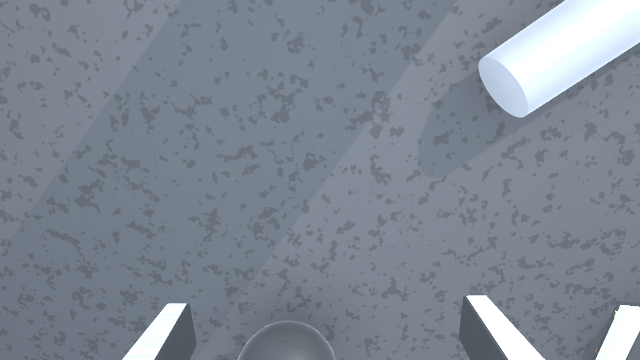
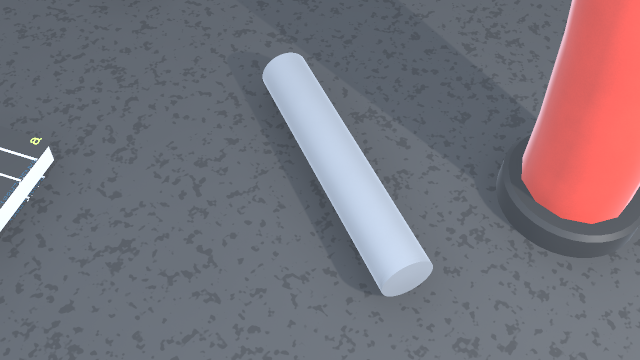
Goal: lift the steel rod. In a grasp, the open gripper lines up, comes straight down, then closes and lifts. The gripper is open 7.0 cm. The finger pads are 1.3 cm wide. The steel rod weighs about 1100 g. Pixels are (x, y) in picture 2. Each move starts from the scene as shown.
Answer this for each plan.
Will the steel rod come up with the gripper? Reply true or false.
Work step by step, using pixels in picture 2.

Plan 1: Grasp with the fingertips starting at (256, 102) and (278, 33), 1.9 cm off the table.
Way in: clear.
The fingers overlap it by 1.2 cm from their tips.
They only catch its edge, so the first finger pushes it aside.
Answer: false

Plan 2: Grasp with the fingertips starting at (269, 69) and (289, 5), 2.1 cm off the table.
Way in: a finger hits the steel rod at (278, 60).
Answer: false
